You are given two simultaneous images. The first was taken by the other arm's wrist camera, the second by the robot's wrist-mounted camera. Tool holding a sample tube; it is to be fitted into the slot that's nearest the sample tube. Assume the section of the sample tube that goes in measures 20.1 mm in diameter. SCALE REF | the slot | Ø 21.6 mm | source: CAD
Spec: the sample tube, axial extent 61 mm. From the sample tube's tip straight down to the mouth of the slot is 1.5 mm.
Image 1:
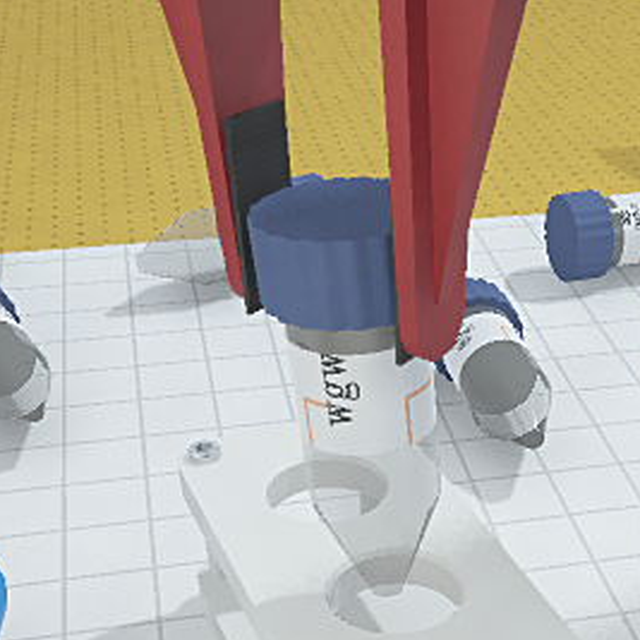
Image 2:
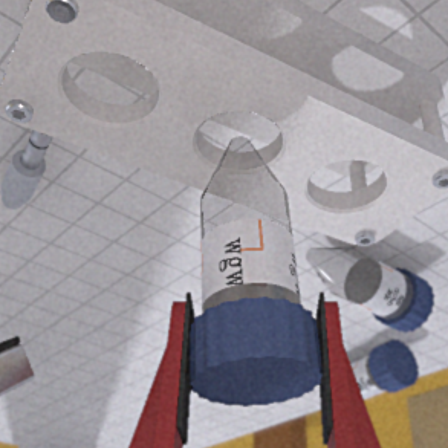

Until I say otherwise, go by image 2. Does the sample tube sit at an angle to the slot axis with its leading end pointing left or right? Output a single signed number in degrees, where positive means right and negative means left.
-4
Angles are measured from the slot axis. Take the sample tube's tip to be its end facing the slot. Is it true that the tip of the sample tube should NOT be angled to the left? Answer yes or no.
yes
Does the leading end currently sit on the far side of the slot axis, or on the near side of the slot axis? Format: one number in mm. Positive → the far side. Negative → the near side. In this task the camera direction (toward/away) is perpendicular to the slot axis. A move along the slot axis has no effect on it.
-2.2
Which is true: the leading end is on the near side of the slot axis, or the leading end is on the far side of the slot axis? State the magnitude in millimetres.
Near side, 2.2 mm
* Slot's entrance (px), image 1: [396, 589]
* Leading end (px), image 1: [387, 588]
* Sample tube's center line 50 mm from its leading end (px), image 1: [352, 289]
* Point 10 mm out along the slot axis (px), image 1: [394, 539]
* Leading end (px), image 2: [239, 143]
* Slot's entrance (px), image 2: [239, 144]
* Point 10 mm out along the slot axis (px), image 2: [238, 175]
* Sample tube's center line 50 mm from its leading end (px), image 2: [253, 329]
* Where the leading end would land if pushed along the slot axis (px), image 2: [239, 138]
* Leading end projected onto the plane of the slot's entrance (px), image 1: [387, 595]
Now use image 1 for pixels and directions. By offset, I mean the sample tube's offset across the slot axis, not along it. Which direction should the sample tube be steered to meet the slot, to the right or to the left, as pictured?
It should be steered to the right.
